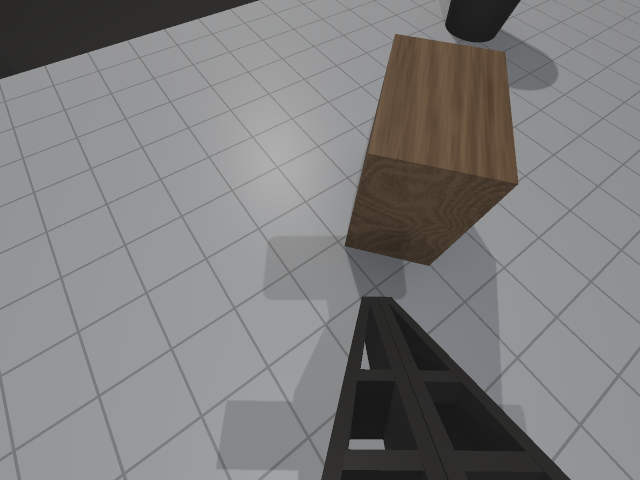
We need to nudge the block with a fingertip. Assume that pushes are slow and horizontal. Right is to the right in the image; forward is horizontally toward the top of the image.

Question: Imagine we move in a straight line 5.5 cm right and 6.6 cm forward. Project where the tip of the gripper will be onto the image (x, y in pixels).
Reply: (499, 143)

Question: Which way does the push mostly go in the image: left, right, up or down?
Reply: up

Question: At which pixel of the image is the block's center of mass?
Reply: (413, 162)

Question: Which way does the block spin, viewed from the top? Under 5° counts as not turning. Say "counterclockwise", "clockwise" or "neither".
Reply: counterclockwise
